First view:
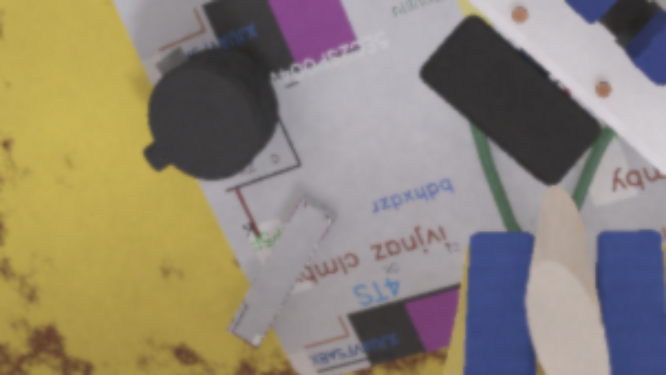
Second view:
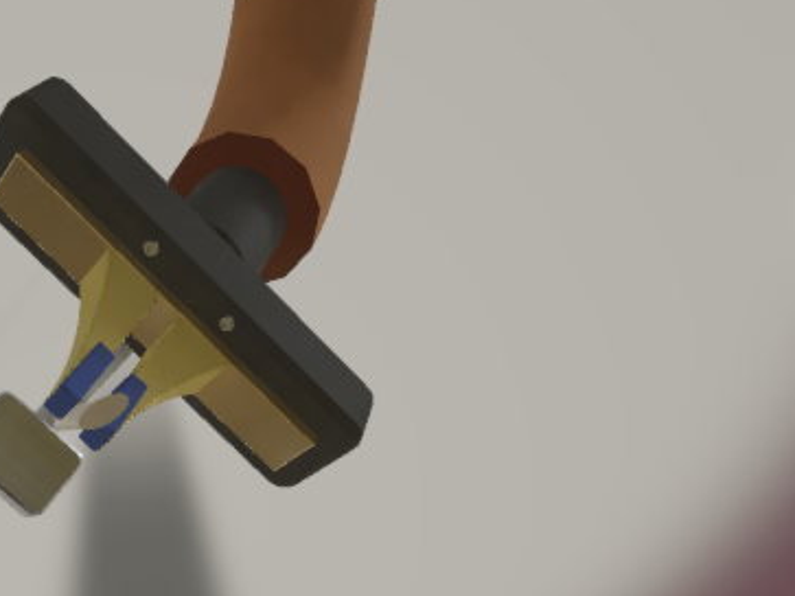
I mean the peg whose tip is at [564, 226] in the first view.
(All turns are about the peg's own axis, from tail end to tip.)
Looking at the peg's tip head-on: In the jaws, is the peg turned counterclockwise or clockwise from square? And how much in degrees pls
17° clockwise

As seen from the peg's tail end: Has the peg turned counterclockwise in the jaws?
yes

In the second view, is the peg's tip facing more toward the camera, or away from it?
toward
